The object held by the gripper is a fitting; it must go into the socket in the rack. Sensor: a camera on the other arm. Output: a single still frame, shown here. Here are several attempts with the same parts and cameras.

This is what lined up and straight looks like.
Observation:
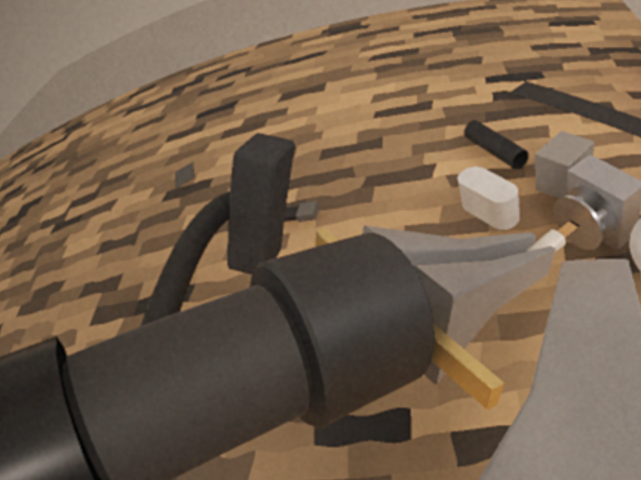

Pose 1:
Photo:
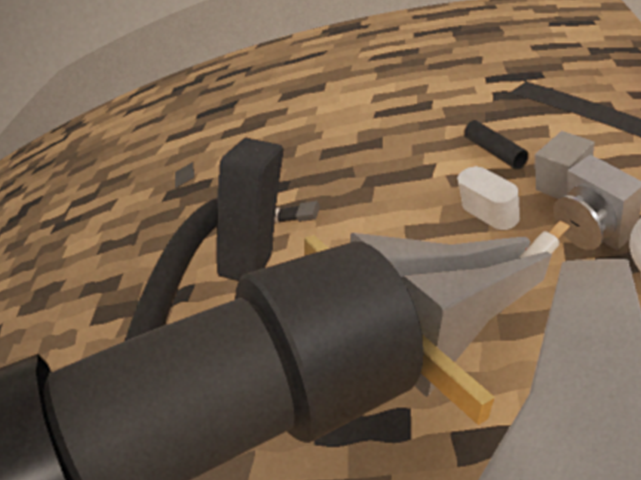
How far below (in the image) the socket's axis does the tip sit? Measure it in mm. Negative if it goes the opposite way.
-3.2
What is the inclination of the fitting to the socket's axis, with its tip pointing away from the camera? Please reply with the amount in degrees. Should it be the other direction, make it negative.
-2
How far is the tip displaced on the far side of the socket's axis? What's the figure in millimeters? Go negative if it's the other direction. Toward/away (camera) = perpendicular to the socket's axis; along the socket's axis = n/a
-5.0
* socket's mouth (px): (574, 223)
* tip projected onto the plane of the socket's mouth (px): (575, 216)

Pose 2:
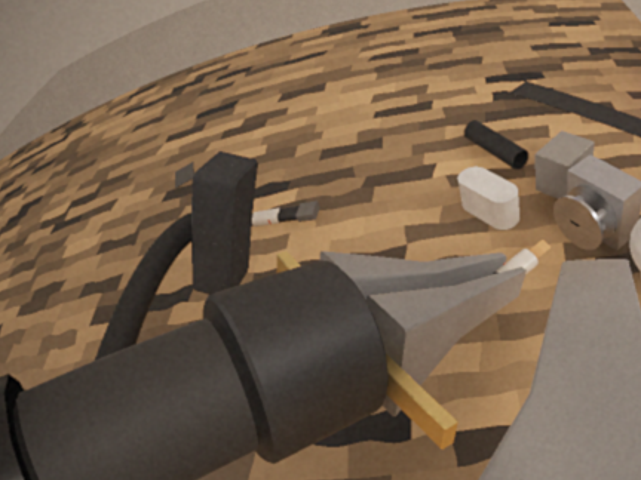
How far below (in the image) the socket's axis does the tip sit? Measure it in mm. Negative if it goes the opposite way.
-1.1
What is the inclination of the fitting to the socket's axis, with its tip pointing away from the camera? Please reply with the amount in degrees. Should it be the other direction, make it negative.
0
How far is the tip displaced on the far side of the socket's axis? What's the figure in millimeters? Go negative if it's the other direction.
-1.8
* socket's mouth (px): (574, 223)
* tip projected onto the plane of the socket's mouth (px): (575, 221)

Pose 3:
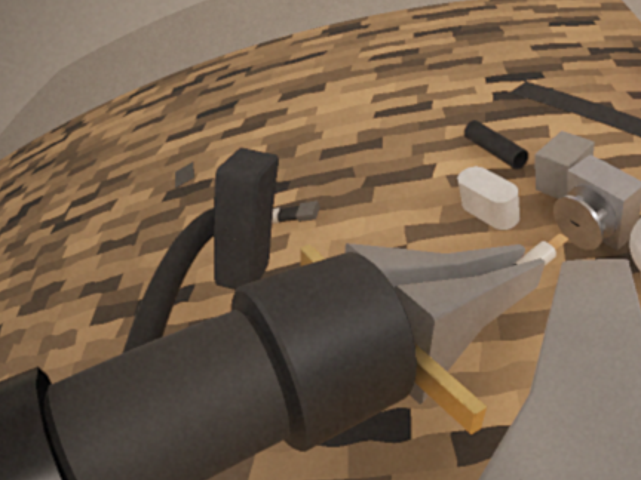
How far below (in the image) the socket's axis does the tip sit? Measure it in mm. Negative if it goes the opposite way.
1.9
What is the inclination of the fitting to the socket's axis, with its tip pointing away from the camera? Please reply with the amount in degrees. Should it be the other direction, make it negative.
1
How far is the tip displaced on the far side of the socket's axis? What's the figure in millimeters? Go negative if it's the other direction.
-1.3
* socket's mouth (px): (574, 223)
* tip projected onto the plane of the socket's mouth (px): (578, 225)

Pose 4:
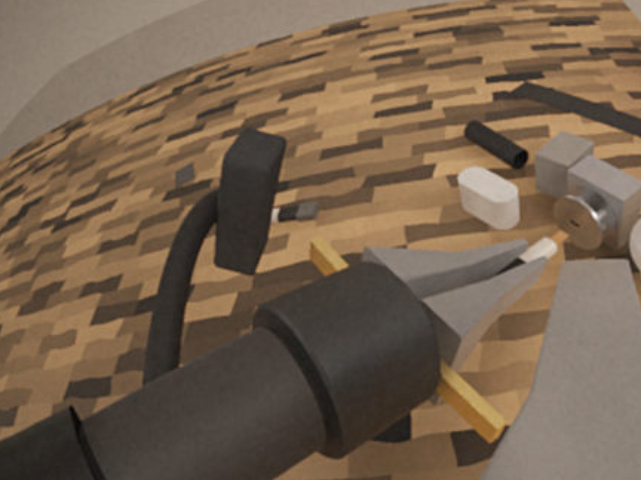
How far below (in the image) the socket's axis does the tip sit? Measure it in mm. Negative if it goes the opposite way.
0.8
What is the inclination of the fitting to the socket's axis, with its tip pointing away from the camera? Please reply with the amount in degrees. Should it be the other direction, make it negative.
3
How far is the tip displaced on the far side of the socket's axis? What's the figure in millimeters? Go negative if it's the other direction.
6.1
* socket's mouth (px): (574, 223)
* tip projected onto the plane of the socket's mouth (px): (571, 228)

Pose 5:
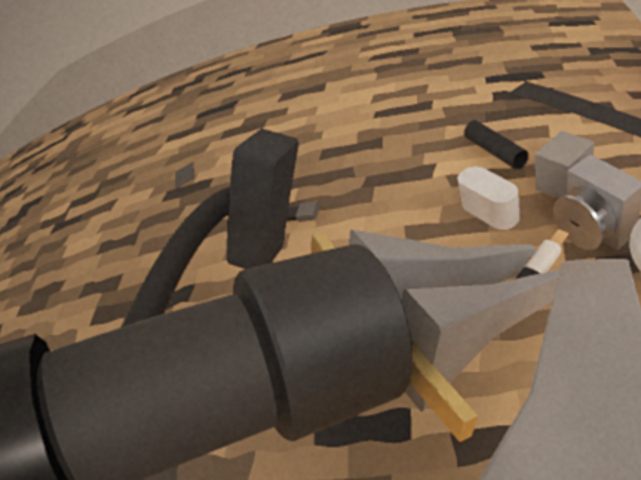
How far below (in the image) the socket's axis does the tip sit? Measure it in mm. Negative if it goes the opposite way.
-0.3
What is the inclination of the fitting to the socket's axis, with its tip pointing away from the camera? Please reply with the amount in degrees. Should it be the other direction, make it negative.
8
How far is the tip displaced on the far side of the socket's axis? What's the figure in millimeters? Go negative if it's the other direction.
-3.4
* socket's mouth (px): (574, 223)
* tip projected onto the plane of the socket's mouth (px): (577, 221)
